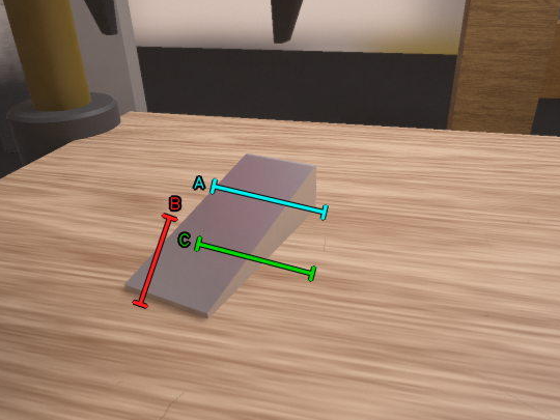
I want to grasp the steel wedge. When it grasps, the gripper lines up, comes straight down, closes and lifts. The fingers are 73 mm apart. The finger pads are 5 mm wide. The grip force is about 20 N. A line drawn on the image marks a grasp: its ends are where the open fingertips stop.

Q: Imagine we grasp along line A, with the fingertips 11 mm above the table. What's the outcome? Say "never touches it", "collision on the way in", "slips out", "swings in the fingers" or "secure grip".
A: secure grip
